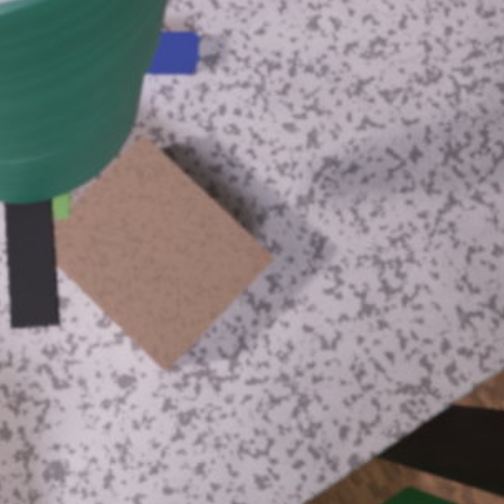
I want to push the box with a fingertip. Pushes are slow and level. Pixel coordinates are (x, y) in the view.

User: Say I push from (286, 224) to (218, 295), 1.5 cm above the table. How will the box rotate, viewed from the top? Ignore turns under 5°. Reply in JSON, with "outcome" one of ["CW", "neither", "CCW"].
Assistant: {"outcome": "CW"}
